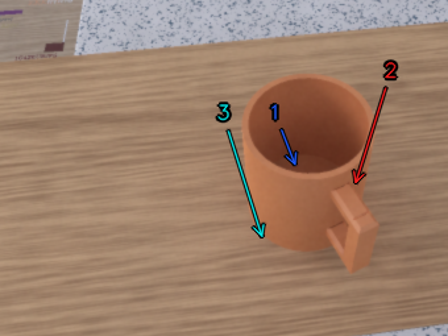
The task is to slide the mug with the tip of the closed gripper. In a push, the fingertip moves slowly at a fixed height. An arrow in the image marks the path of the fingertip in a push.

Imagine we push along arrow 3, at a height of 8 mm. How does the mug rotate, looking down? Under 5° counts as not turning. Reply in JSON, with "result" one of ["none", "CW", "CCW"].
{"result": "CCW"}
